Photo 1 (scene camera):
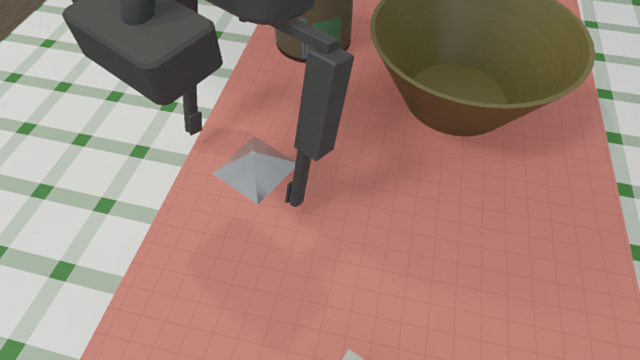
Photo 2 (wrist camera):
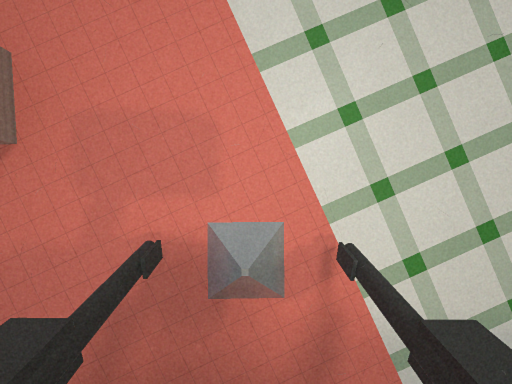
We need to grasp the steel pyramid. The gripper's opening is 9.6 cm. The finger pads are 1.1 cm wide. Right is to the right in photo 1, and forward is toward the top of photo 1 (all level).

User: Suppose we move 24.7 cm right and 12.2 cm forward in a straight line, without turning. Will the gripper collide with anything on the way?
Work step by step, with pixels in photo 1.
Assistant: Path of the gripper's tip: [240, 164] to [530, 54]
Height above the table: 1.4 cm to 1.4 cm
After 7.9 cm, a finger hits the bowl at [438, 96].
Answer: Yes
